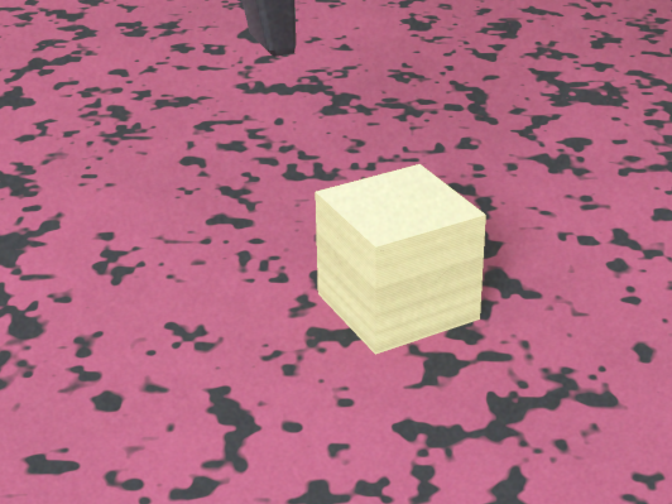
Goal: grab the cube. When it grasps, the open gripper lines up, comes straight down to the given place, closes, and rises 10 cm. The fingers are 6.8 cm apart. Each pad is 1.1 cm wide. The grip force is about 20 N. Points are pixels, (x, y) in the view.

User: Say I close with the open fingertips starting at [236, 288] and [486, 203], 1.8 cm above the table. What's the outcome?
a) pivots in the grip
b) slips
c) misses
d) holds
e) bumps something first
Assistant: d
